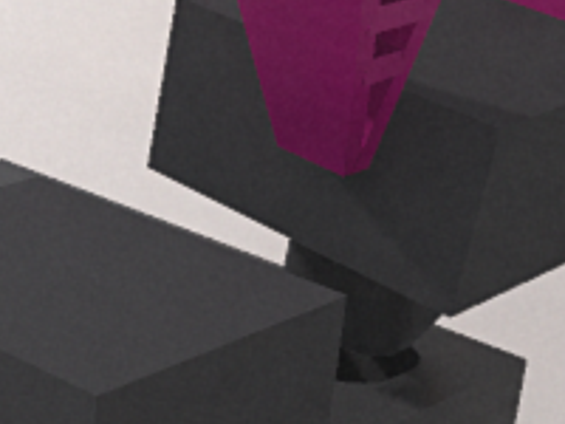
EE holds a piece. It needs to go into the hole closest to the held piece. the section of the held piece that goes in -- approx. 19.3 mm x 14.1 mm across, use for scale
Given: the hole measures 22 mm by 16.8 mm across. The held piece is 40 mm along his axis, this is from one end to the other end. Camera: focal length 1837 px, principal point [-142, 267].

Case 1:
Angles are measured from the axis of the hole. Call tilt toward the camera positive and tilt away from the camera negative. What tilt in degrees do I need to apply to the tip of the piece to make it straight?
+4°
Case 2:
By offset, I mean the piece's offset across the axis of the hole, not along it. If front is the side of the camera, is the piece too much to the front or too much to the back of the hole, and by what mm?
Too much to the back, 4.5 mm.
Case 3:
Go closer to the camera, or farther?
Closer.
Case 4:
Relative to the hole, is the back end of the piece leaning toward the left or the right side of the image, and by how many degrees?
Toward the right side, 5 degrees
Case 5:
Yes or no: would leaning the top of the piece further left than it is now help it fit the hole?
yes
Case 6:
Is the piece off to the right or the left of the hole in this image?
The right
